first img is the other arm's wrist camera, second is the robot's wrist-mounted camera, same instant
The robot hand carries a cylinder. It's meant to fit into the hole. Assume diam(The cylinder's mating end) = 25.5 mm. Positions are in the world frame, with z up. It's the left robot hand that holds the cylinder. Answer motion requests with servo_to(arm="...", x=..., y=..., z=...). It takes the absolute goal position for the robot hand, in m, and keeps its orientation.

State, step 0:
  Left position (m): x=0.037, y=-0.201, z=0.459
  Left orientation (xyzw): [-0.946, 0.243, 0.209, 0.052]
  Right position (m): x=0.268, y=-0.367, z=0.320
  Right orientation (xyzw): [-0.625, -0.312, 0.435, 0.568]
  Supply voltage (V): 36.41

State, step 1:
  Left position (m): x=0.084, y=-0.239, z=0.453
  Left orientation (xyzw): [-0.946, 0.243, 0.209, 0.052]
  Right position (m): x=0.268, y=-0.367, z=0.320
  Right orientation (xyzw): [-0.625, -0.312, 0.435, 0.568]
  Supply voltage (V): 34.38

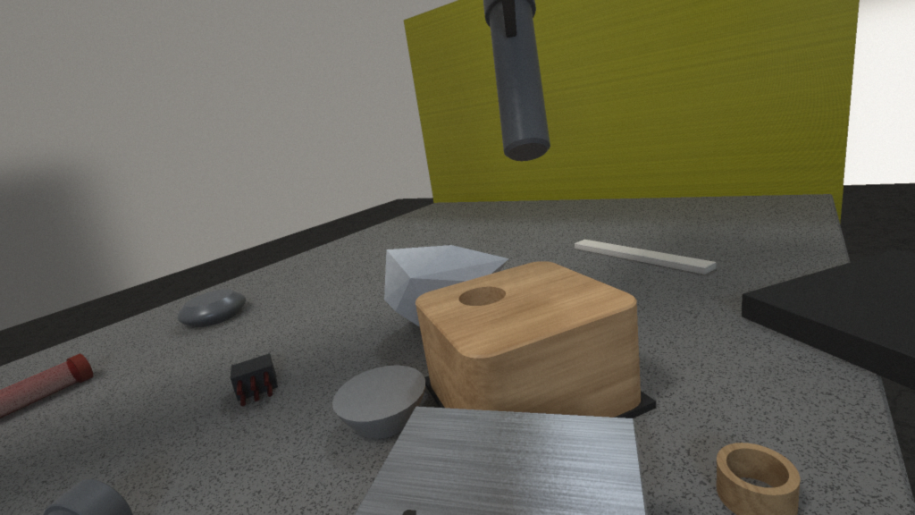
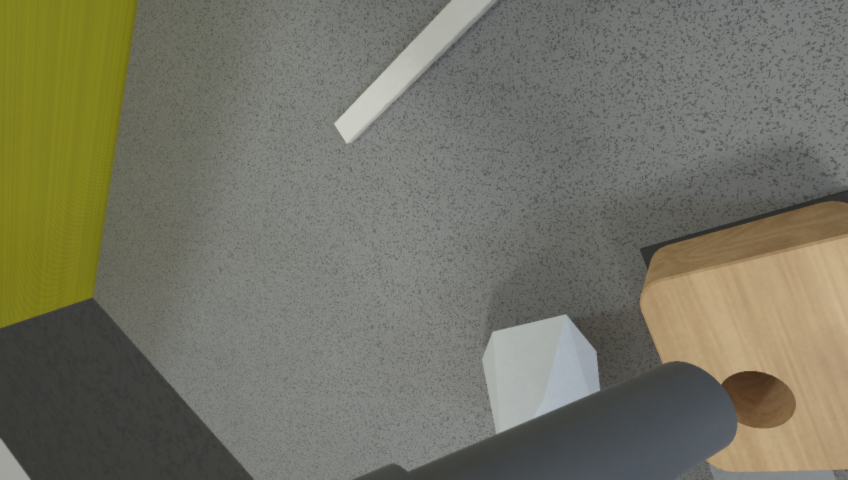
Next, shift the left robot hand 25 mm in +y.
servo_to(arm="left", x=0.084, y=-0.214, z=0.453)

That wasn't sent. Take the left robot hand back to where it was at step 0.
servo_to(arm="left", x=0.037, y=-0.201, z=0.459)
